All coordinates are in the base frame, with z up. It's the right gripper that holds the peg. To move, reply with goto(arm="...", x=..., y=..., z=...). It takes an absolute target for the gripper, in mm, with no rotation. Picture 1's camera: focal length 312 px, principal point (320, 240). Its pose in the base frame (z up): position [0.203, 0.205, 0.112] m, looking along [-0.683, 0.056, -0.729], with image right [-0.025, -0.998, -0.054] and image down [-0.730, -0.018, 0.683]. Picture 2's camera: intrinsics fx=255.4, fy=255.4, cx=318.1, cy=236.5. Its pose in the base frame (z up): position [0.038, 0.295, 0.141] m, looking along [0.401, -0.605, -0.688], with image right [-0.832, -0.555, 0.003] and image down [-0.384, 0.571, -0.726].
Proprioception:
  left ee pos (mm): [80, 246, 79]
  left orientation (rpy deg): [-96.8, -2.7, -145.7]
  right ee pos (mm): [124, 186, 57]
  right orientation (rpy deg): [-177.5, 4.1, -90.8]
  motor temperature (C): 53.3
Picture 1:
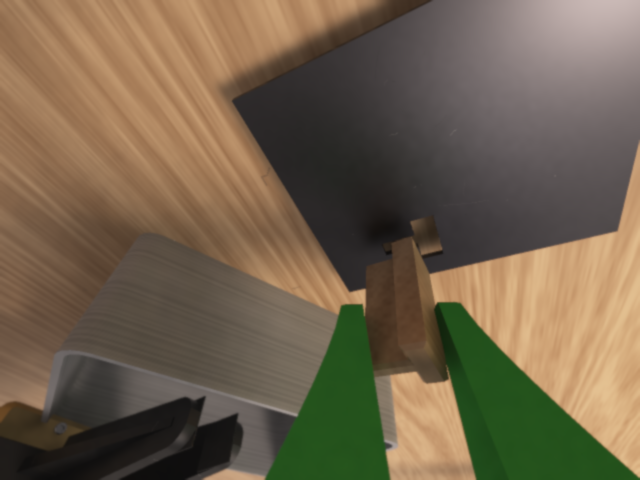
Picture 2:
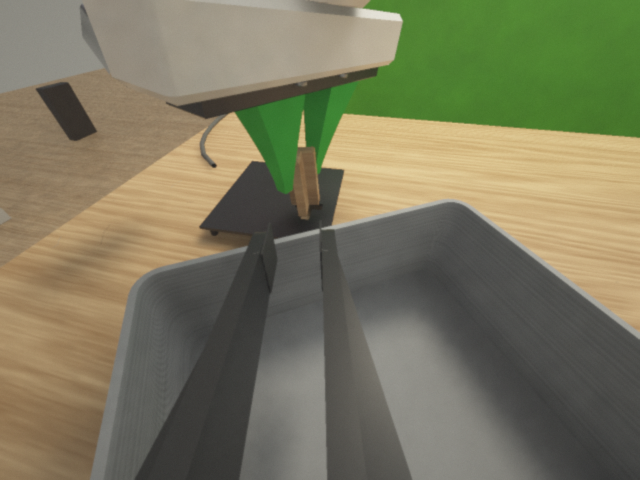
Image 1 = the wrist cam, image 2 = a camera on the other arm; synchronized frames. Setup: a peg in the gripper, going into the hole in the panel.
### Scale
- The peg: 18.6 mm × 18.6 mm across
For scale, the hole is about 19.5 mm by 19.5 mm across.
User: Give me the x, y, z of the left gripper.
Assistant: [80, 246, 79]
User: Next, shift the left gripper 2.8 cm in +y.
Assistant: goto(arm="left", x=80, y=274, z=79)
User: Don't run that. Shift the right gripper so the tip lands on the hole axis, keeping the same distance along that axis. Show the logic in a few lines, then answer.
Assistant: Now at [124, 186, 57]
Move by [3, -6, 0]
x: 124 + 3 = 127
y: 186 - 6 = 180
z: 57 + 0 = 57
Final answer: goto(arm="right", x=127, y=180, z=57)
